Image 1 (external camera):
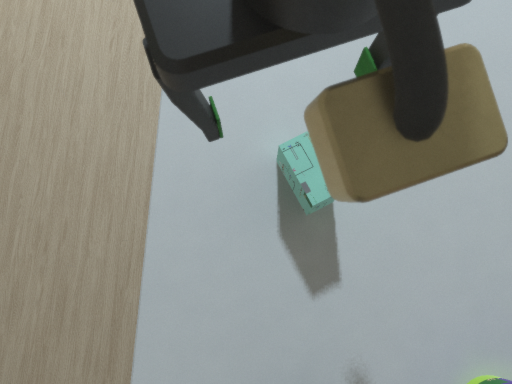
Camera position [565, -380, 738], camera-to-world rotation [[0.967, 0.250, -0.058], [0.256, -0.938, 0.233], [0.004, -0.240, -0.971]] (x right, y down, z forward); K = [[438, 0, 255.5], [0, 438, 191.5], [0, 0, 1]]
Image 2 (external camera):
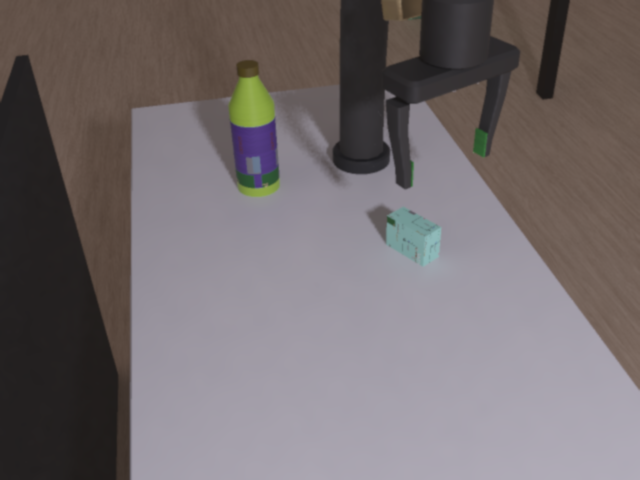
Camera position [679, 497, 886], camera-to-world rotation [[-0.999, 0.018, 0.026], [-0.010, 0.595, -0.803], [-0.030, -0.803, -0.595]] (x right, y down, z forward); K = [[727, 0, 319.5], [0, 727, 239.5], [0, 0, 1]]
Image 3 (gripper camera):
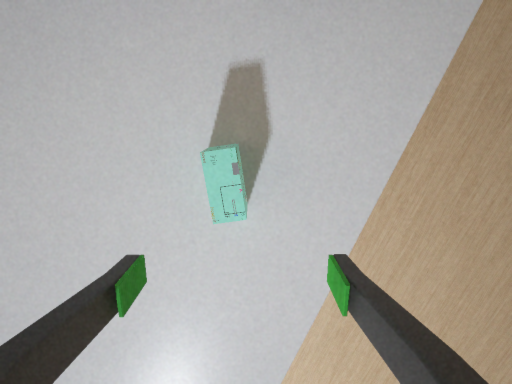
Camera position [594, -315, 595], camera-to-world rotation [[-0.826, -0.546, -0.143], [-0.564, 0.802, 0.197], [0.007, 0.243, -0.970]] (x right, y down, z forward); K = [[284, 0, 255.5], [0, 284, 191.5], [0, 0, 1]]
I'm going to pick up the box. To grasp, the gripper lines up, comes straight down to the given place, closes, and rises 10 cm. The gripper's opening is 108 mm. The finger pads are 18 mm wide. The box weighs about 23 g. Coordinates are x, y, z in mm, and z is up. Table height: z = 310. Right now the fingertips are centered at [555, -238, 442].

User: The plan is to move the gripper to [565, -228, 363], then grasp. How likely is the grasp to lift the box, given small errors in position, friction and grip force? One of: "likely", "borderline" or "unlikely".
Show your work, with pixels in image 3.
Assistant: Open fingertips: [163, 225] and [287, 225]
Their height above the table: 53 mm
Way in: clear.
Between the pads: nothing. They close 6 mm short of it.
Answer: unlikely

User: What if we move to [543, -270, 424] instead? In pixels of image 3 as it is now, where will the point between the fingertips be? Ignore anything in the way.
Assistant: [281, 226]

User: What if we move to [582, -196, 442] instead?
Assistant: [160, 296]
